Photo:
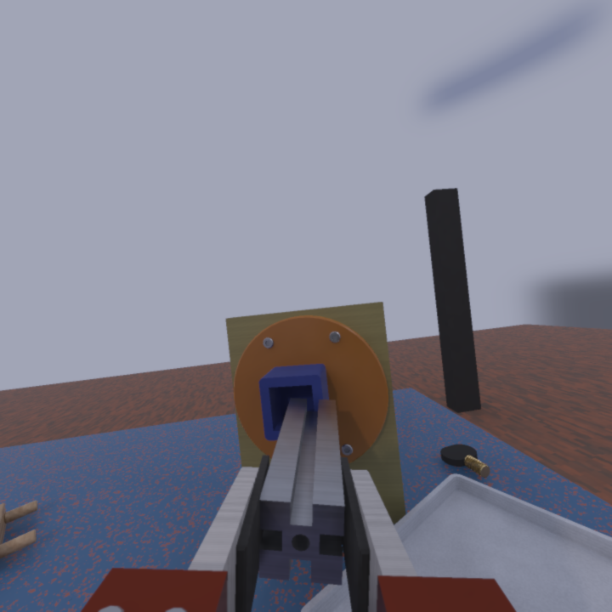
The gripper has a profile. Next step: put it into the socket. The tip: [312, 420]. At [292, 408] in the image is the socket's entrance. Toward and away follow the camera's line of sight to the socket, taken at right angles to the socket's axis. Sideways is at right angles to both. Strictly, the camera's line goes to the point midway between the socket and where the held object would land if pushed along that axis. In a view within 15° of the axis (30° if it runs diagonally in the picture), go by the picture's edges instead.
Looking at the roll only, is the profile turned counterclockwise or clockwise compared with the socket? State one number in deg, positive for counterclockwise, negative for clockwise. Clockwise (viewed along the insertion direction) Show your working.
Across its tip, its midline runs from [290, 419] to [334, 421]
Matched to the socket, that would run from [290, 422] to [334, 418]
So it's rolled about 8° clockwise
Final answer: -8
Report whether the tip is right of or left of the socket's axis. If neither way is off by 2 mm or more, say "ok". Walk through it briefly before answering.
Tip at [312, 420], socket at [292, 408]
Gap along the axis ≈ 1.6 mm
Pushed straight in, it lands at [312, 419]
Its miss has a component of 23.3 px right
Scale that way ≈ 2.22 px/mm
Offset = 23.3 / 2.22 = 10.5 mm
Final answer: right
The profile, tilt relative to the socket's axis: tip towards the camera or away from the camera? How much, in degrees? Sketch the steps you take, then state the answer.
Tip at [312, 420]
50 mm back along its center line: [303, 512]
If it were straight, that would be at [286, 500]
The difference has a component of 3.3 px away from the camera
At about 3.51 px/mm, that's 3.3 / 3.51 = 0.9 mm
Its rear end leans asin(0.9 / 50) = 1° that way, so its tip points towards the camera
Final answer: 1° towards
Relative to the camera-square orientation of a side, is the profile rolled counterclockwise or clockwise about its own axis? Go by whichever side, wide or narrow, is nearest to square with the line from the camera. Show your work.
Across its tip, its midline runs from [290, 419] to [334, 421]
Square to the camera, that would run from [290, 418] to [334, 423]
So it's rolled about 4° counterclockwise
Final answer: counterclockwise
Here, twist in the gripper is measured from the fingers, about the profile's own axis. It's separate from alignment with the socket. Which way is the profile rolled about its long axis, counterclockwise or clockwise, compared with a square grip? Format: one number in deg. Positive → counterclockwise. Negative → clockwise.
0
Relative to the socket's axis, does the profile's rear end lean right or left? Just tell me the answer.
right
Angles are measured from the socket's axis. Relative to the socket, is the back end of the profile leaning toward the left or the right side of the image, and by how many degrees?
Toward the right side, 6 degrees
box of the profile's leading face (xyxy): [289, 397, 335, 443]
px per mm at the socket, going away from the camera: 2.1
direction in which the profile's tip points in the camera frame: [0.07, -0.08, 0.99]
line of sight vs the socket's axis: 25°
